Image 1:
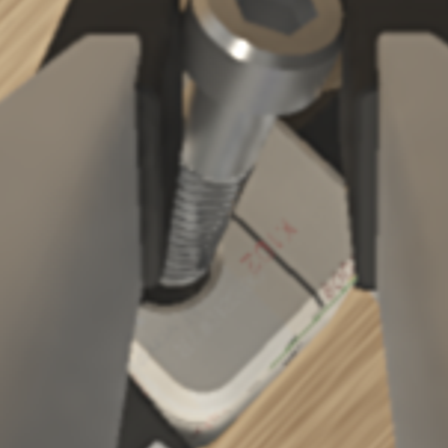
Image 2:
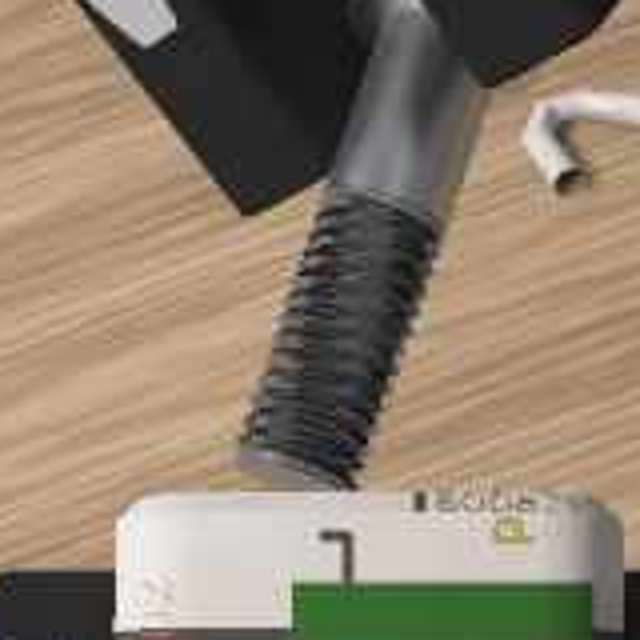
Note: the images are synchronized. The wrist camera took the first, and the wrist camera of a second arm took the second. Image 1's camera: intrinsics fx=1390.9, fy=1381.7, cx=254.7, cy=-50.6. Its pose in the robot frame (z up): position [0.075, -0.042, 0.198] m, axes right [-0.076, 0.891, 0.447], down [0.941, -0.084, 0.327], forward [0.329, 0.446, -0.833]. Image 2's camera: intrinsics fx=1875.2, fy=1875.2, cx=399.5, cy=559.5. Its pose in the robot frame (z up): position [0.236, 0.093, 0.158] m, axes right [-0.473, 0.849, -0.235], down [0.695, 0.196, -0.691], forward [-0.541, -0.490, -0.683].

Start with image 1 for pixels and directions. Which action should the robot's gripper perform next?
Tilt the gripped bolt's back end 7.1° to the left and 17.1° toward the viewer, pivoting on its leading end. Then slide it straight in.
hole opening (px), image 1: (166, 255)
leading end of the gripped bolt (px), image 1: (170, 249)
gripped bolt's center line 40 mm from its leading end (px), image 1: (263, 25)
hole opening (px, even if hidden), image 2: (291, 524)
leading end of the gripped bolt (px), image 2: (292, 482)
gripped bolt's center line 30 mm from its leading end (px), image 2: (419, 113)
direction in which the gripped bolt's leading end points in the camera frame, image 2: [-0.31, 0.94, -0.17]
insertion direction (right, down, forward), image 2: [0.00, 0.99, -0.11]
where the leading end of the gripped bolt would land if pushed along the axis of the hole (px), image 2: (292, 523)
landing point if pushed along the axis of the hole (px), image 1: (168, 257)
